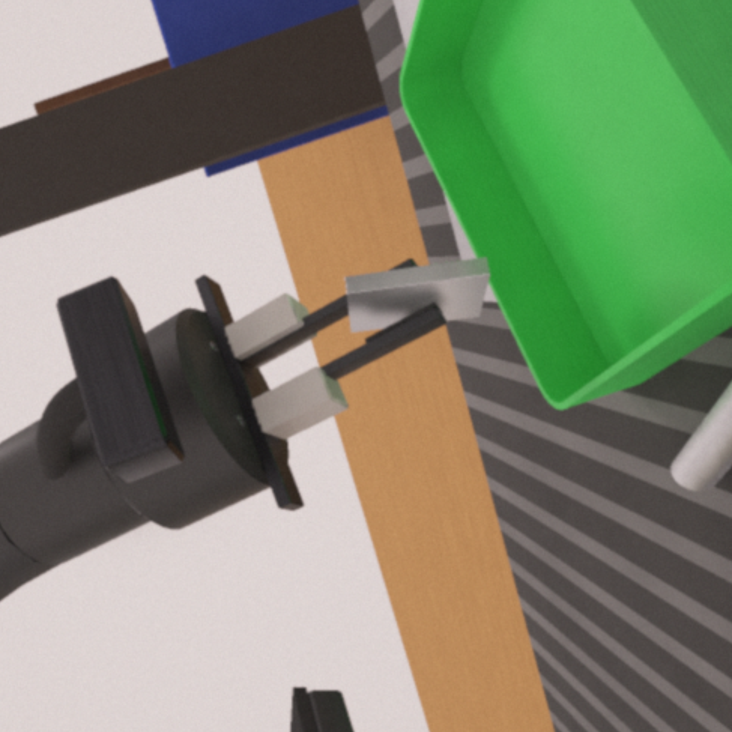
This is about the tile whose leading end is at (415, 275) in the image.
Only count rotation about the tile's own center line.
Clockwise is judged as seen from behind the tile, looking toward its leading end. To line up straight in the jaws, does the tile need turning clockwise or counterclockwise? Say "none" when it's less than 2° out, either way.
Clockwise
